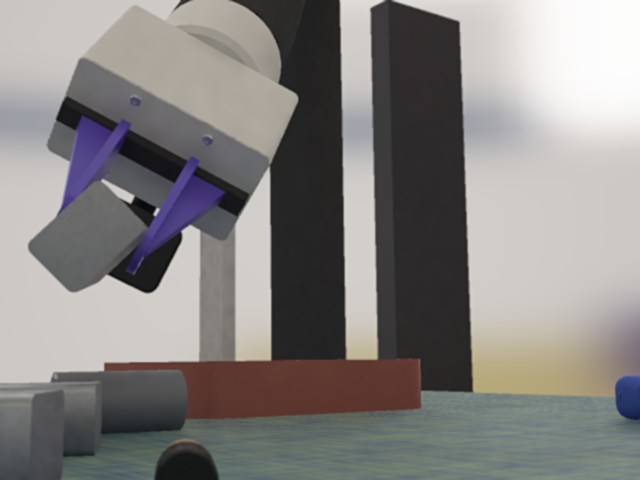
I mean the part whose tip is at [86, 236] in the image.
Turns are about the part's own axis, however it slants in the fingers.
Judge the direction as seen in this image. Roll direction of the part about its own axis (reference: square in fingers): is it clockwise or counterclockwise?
clockwise

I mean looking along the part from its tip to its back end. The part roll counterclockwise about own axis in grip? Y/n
no
